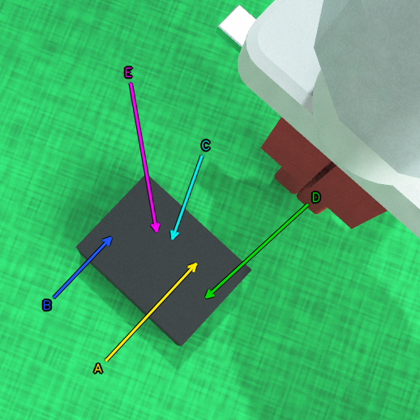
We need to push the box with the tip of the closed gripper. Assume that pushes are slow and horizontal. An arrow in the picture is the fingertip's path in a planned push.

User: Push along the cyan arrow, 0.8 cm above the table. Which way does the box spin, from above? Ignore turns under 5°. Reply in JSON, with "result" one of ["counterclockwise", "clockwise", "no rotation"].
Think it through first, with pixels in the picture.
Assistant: The push goes from [201, 156] to [172, 238].
In the picture, it goes mostly down.
The center of mass is at [162, 261].
The push's line passes through the center of mass.
Pushing down, through the center of mass, slides it with almost no turn.
Answer: {"result": "no rotation"}
